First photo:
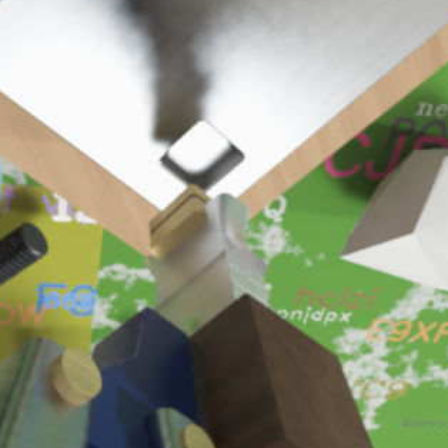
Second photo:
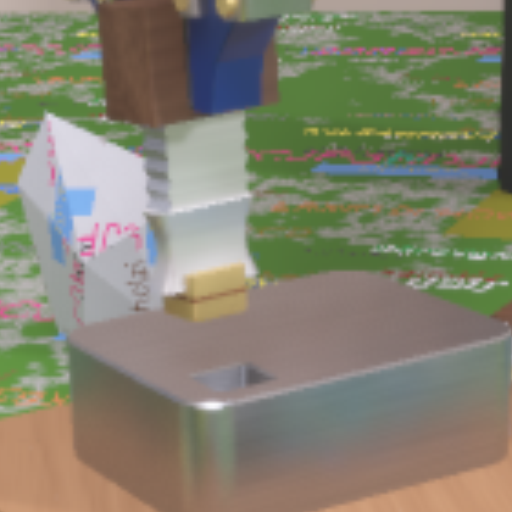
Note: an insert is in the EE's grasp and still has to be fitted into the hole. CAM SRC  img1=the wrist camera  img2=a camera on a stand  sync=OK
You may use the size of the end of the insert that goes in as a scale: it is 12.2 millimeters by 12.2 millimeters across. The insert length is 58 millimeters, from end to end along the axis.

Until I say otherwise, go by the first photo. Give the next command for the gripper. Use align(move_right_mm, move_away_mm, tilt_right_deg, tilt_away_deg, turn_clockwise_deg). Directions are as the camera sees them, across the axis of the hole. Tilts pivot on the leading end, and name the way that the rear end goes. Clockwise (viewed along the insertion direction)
align(4.7, -3.1, 2, 2, 2)
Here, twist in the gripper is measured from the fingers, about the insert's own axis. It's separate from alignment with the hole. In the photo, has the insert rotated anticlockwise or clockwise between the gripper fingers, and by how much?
It has rotated 3.3° anticlockwise between the fingers.
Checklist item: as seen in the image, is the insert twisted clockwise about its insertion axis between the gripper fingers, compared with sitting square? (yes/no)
No
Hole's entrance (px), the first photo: (201,159)
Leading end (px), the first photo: (192,219)
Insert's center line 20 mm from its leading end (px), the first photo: (205,292)
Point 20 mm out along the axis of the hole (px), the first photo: (219,219)
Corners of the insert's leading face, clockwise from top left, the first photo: (148,222), (191,182), (236,216), (193,253)
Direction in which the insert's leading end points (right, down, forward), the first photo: [0.00, -0.51, 0.86]
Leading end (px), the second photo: (205,311)
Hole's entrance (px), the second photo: (232,376)
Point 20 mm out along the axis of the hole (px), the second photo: (229,276)
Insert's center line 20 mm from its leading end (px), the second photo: (198,206)
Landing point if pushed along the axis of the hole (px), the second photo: (208,382)
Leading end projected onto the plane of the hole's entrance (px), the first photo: (182,177)
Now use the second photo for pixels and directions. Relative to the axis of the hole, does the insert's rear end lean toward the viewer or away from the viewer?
Away
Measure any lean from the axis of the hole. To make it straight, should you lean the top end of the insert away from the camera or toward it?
toward
